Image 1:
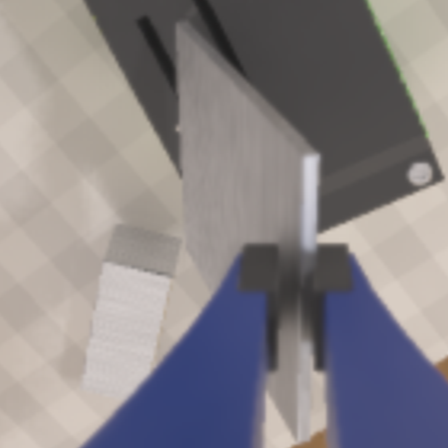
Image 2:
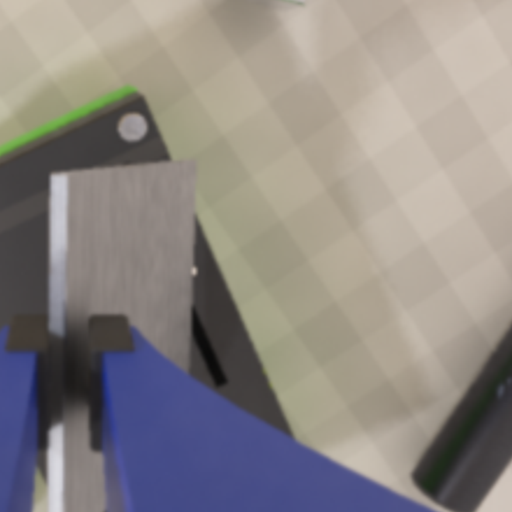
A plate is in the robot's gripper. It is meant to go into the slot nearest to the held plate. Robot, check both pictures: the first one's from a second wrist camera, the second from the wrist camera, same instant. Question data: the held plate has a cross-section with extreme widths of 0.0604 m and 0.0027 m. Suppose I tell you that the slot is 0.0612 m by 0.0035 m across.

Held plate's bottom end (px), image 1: (185, 139)
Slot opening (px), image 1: (196, 121)
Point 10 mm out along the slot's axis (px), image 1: (193, 134)
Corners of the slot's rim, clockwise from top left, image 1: (135, 20), (147, 14), (254, 215), (243, 220)
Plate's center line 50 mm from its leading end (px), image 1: (252, 236)
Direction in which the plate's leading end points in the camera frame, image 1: [-0.37, -0.42, 0.83]
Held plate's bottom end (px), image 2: (186, 292)
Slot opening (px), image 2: (173, 278)
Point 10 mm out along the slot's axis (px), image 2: (178, 288)
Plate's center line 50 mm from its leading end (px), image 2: (117, 335)
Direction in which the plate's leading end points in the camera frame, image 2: [0.37, -0.17, 0.92]
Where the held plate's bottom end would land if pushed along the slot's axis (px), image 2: (180, 278)
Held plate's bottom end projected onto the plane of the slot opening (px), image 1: (190, 121)
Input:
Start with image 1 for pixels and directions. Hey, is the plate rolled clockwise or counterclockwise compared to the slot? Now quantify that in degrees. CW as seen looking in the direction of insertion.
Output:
Clockwise, 25°
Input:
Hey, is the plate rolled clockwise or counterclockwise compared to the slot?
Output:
Clockwise
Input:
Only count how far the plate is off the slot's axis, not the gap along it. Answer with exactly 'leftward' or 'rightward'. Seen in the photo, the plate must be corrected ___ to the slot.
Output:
rightward
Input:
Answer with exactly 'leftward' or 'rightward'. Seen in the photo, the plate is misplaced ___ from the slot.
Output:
leftward
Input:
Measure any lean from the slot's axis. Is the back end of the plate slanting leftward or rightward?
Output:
It slants rightward.
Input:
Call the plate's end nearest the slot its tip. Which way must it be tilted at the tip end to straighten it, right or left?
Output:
right
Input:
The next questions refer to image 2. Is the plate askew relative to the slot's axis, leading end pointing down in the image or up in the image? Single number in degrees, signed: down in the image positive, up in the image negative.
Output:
4
